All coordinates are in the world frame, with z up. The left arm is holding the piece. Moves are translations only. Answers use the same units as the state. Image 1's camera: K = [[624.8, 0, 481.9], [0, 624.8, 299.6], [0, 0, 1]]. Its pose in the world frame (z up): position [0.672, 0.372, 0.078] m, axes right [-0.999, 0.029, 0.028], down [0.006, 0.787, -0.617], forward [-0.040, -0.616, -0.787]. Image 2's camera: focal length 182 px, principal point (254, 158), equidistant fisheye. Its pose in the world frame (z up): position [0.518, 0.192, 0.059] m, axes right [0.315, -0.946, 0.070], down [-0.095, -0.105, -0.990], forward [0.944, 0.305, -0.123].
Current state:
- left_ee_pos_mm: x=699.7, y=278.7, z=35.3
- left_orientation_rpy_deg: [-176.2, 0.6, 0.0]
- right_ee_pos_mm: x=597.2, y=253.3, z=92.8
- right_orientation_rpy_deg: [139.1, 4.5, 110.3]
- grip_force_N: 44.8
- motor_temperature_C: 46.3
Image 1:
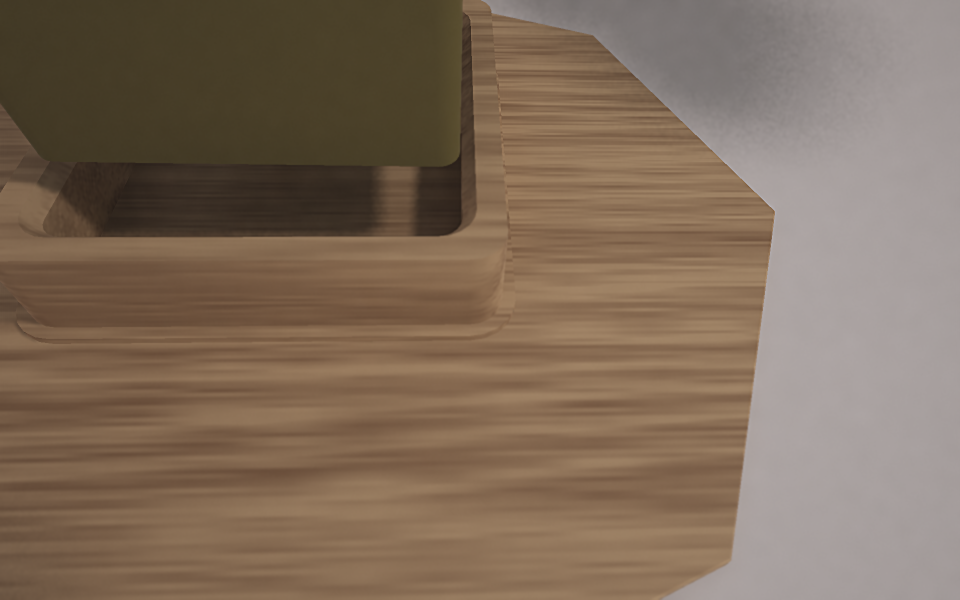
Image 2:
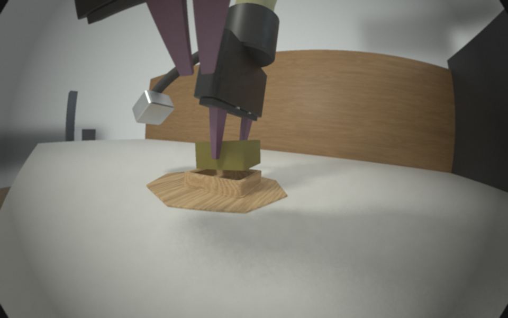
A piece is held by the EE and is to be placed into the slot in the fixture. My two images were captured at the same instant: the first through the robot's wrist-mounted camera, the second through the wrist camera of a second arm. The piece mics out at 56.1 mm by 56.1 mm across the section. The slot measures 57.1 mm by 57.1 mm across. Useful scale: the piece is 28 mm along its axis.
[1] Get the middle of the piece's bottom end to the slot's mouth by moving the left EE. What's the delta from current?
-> x=0.2, y=6.1, z=-7.3

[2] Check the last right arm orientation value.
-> [139.1, 4.5, 110.3]

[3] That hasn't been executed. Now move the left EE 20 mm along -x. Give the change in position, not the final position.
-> x=-20.0, y=0.0, z=0.0
